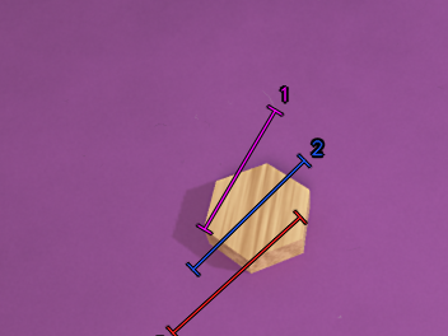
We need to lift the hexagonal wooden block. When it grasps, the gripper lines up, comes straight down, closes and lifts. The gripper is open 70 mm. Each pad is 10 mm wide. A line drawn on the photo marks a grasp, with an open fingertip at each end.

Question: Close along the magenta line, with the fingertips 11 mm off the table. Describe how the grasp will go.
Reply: A finger hits the hexagonal wooden block on the way in.
